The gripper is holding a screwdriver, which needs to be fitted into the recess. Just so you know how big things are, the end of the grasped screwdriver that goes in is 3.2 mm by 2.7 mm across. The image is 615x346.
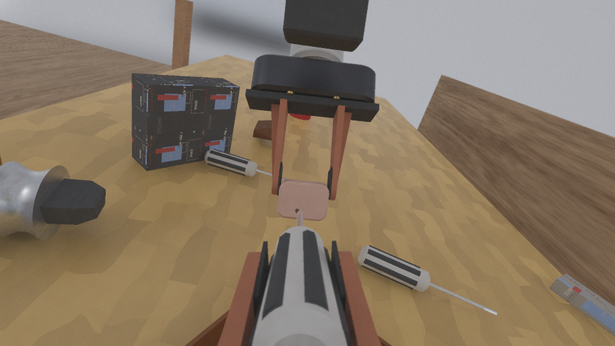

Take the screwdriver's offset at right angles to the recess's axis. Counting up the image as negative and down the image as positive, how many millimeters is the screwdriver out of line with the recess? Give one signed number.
-4.8 mm
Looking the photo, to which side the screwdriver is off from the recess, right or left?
Right
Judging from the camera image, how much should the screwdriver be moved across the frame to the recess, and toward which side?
1.8 mm toward the left
